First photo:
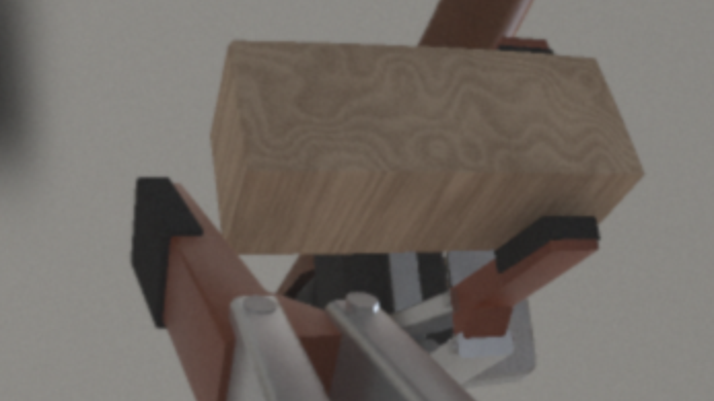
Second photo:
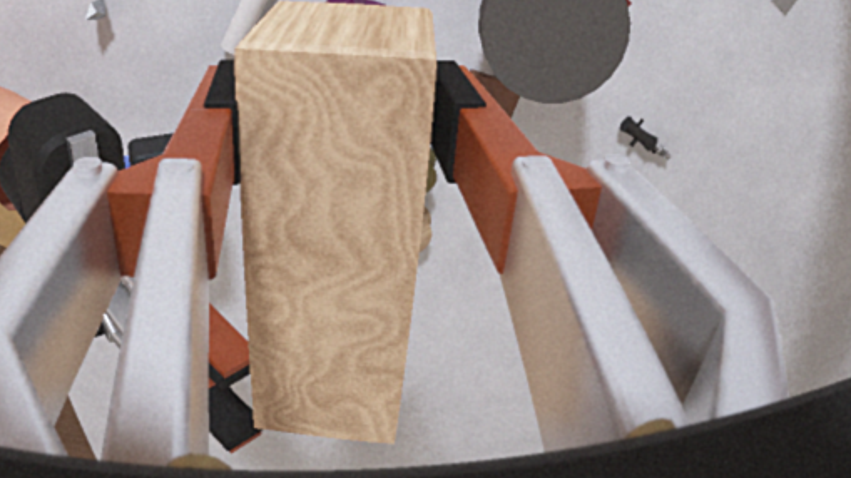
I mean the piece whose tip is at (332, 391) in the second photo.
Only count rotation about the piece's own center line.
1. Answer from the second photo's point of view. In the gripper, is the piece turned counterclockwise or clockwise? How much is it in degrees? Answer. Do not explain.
Clockwise, 10.2 deg
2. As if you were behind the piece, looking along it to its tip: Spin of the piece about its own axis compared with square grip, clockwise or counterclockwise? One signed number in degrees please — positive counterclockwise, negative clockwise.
-10.2
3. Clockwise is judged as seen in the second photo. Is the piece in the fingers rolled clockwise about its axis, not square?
Yes
